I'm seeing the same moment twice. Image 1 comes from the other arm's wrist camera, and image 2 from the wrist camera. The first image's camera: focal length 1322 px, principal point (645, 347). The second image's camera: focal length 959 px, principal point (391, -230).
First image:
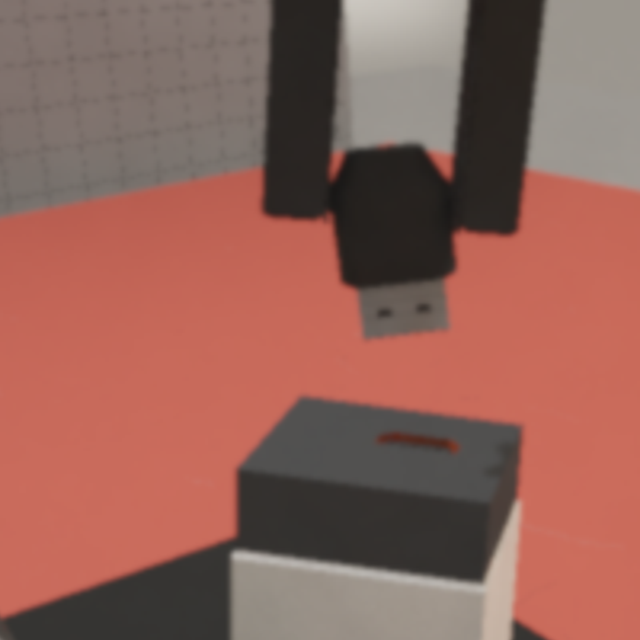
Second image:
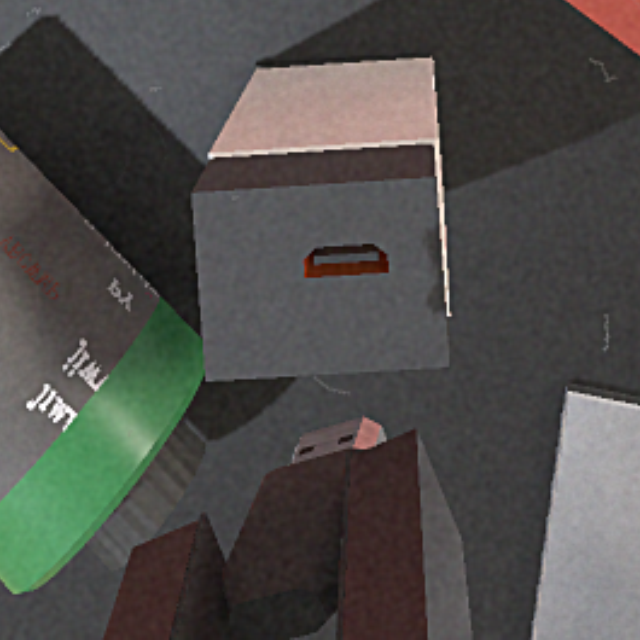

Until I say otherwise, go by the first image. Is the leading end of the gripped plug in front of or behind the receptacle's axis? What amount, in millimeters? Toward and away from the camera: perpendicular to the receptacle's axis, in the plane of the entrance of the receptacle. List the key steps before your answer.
The first image: tip at (406, 331), receptacle at (419, 441)
The second image: tip at (339, 439), receptacle at (345, 260)
Let g be the gap along the axis, d the offset away from the first image's camera, and s the offset to the right in the first image
s ≈ -3.0 mm
In the first image it looks 17.6 mm out along the axis: 0.91 g + 0.42 d = 17.6
In the second image it looks 23.1 mm out along the axis: 0.45 g - 0.8 d - 0.4 s = 23.1
Solving: g = 25.4 mm, d = -13.1 mm
So: 13.1 mm in front
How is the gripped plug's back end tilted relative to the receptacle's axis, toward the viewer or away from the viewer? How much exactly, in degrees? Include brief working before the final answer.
Tip at (406, 331)
20 mm back along its center line: (391, 210)
If it were straight, that would be at (411, 211)
The difference has a component of 1.2 px away from the viewer
At about 1.7 px/mm, that's 1.2 / 1.7 = 0.7 mm
Its back end leans asin(0.7 / 20) = 2° that way, so its tip points toward the viewer
So: 2° away
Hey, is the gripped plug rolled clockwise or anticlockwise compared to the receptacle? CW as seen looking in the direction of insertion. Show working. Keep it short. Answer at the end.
Across its tip, its midline runs from (362, 337) to (449, 326)
Matched to the receptacle, that would run from (364, 332) to (449, 330)
So it's rolled about 18° anticlockwise
So: anticlockwise
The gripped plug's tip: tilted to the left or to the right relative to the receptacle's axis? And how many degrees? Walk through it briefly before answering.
Tip at (406, 331)
20 mm back along its center line: (391, 210)
If it were straight, that would be at (411, 211)
The difference has a component of 20.5 px to the left
At about 6.52 px/mm, that's 20.5 / 6.52 = 3.1 mm
Its back end leans asin(3.1 / 20) = 9° that way, so its tip points to the right
So: 9° right
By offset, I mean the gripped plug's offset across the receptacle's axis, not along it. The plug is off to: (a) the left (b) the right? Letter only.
a
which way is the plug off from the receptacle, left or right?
left
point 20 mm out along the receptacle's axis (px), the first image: (424, 336)
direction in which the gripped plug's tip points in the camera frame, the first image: [0.06, 0.94, 0.34]
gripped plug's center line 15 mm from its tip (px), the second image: (311, 518)
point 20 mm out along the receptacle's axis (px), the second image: (335, 326)
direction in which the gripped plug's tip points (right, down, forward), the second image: [0.19, -0.01, 0.98]
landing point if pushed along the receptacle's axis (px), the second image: (351, 337)
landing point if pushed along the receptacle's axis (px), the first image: (399, 473)
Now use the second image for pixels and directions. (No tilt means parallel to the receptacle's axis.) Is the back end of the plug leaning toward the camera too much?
No
